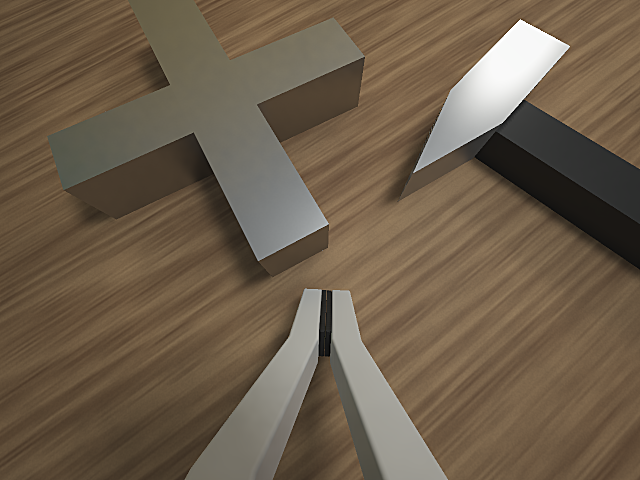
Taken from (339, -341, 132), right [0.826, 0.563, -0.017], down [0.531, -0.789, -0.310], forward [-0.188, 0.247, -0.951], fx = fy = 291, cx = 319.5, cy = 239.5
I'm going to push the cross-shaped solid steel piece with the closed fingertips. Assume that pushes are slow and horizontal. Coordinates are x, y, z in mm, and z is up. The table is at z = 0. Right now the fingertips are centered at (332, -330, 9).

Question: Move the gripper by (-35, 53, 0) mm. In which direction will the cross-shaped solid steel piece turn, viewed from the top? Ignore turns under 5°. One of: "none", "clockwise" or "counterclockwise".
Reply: counterclockwise

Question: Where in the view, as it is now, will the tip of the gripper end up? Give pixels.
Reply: (327, 168)

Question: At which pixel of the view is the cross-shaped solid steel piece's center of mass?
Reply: (224, 119)

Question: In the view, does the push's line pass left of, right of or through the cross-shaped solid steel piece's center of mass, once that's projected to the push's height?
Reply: Right of it
